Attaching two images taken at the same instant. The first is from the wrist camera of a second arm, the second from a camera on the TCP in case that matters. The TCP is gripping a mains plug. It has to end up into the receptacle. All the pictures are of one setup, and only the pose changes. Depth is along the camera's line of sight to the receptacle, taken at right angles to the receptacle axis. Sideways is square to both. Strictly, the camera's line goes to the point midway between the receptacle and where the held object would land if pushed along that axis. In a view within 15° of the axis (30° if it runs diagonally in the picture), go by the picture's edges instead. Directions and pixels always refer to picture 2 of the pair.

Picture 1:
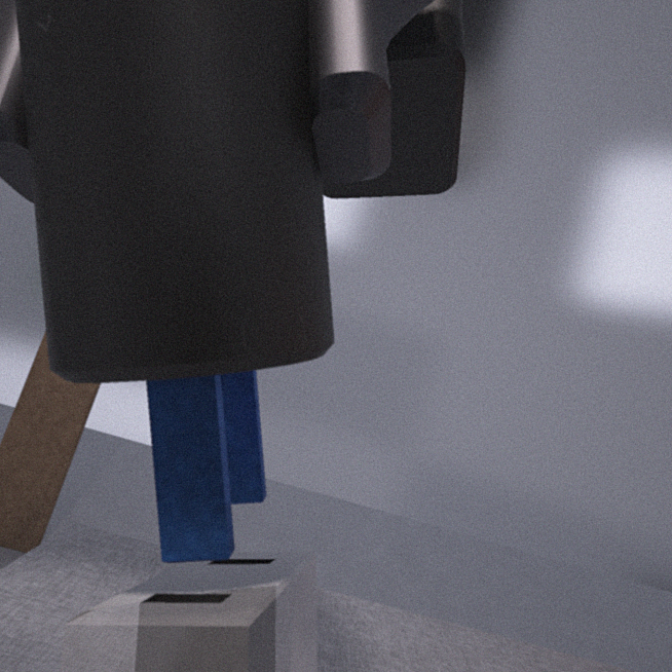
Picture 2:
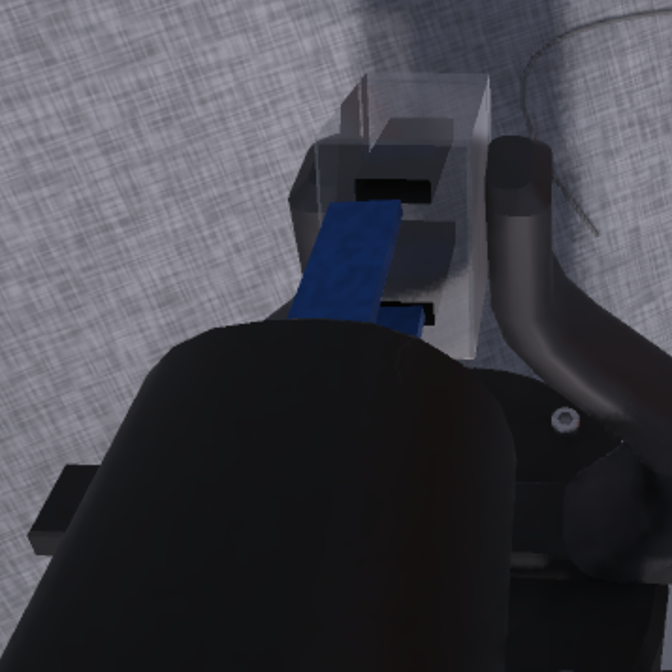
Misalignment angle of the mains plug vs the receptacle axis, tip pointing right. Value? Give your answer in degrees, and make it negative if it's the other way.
-6

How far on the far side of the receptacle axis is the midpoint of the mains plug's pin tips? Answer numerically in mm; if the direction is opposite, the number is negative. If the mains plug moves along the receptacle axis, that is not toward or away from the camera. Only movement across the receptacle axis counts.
-1.4

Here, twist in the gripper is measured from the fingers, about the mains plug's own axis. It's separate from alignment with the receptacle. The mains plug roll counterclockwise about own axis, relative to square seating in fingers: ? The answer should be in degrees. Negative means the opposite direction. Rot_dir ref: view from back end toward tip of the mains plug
0

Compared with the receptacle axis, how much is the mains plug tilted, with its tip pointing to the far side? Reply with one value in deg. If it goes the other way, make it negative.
-15

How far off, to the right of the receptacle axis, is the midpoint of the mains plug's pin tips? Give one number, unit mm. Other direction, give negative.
-1.1

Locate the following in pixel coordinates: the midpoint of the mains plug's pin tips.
[379, 259]

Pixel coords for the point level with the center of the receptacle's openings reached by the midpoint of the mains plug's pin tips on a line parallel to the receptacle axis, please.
[389, 236]

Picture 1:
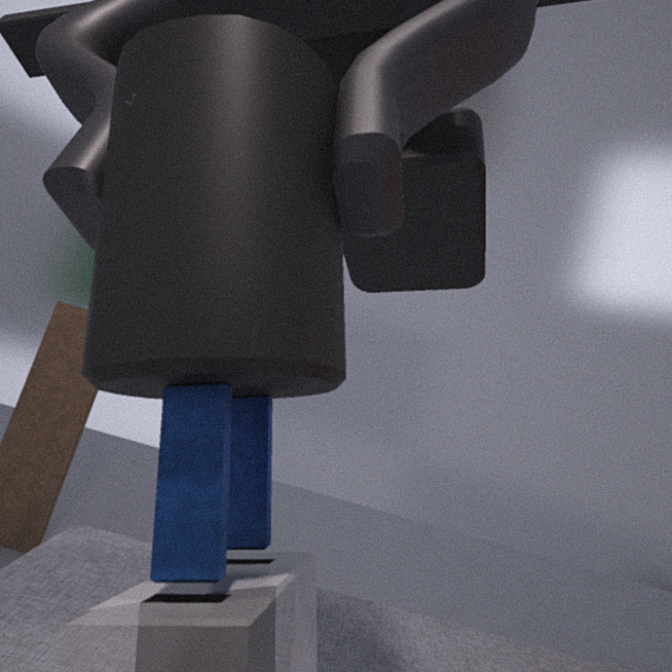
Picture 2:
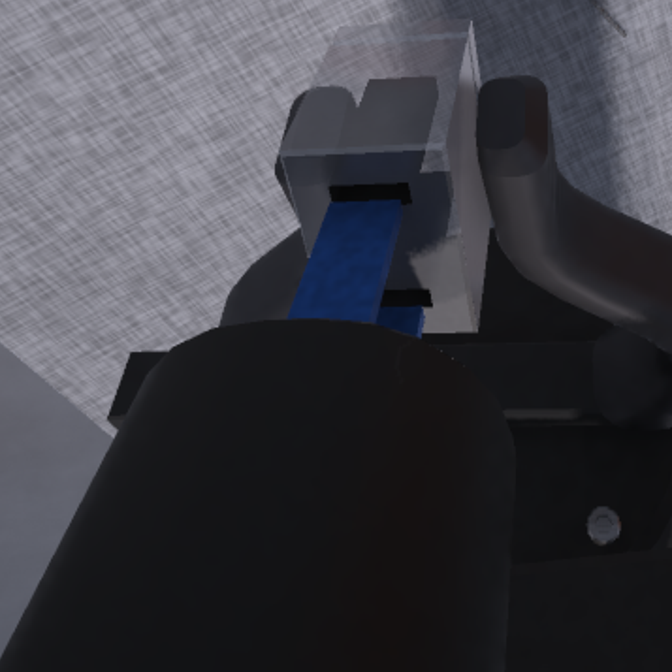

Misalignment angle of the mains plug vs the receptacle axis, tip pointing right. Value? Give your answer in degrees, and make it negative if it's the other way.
0

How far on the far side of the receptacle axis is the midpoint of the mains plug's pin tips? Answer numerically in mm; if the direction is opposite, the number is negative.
0.0

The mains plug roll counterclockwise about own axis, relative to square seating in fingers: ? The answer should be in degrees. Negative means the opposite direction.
0

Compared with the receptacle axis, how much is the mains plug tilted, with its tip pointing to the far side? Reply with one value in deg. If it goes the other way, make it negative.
0

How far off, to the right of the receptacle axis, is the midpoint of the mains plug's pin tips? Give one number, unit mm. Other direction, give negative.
0.0

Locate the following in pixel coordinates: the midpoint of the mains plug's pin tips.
[379, 259]

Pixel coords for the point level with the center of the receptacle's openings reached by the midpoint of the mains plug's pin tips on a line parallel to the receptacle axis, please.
[382, 249]

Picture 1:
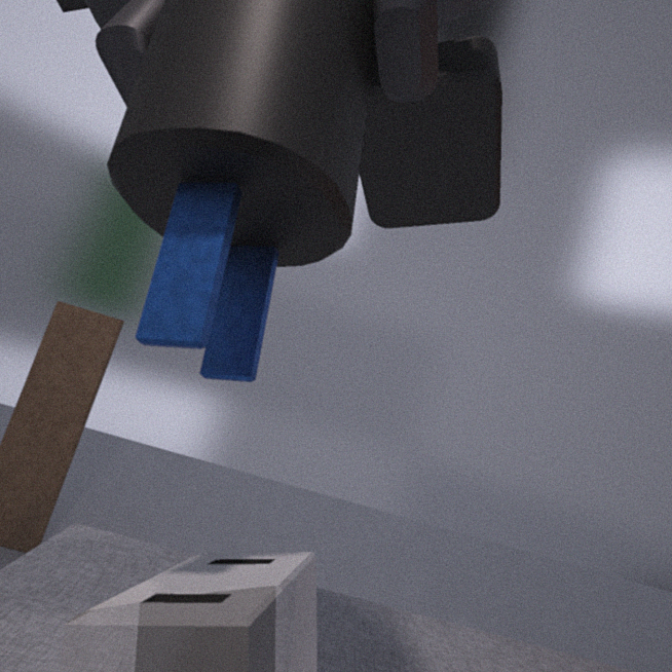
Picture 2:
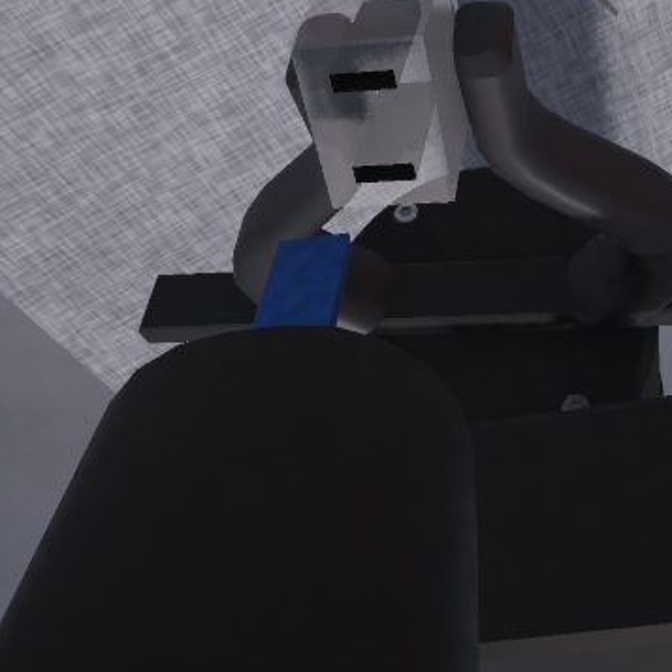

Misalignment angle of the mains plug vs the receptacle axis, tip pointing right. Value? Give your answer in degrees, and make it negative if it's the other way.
-4

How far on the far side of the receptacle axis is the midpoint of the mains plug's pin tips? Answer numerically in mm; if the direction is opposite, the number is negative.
4.1

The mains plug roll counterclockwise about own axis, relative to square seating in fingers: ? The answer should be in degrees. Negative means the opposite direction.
0

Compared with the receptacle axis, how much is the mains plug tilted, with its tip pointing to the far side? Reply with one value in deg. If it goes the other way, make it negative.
9

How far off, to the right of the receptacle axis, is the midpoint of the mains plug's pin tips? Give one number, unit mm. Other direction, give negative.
1.1

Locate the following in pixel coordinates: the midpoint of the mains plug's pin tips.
[329, 297]

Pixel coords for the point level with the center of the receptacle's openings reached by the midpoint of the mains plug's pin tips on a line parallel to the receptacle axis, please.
[374, 158]

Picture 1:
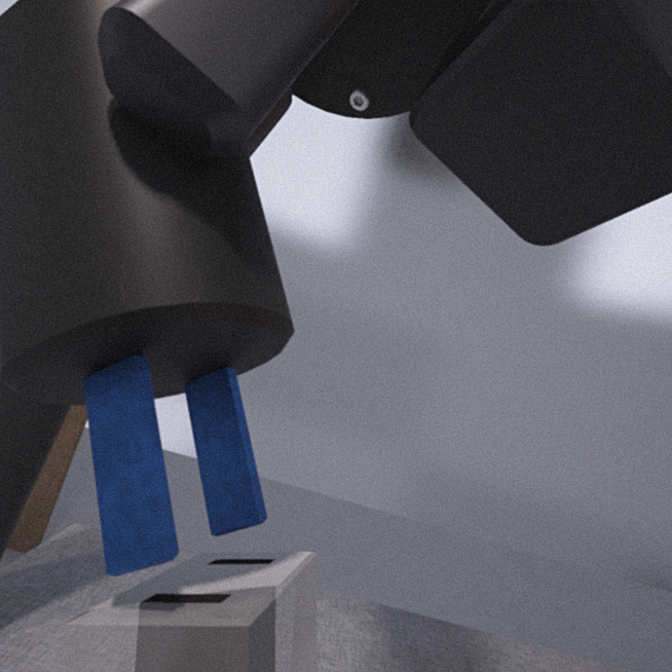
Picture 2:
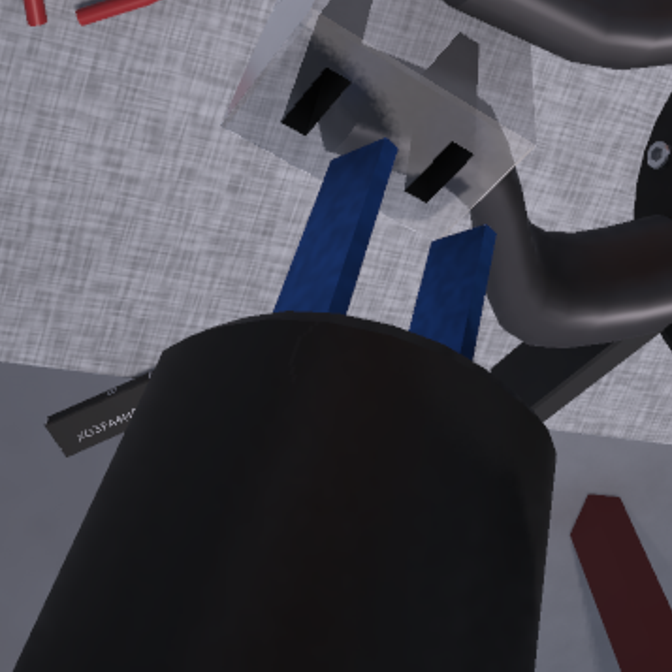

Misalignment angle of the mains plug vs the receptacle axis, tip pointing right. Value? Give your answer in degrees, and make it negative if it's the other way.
7

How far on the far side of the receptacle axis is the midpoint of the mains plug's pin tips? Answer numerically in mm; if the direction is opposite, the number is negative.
2.2

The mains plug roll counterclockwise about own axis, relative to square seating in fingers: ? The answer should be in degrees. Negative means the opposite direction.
31

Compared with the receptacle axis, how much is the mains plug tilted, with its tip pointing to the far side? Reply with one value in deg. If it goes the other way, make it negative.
-13

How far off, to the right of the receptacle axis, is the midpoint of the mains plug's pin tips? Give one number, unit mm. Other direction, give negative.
3.9

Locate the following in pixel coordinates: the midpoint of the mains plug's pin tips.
[416, 193]

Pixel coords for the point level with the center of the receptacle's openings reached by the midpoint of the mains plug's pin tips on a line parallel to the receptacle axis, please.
[420, 163]
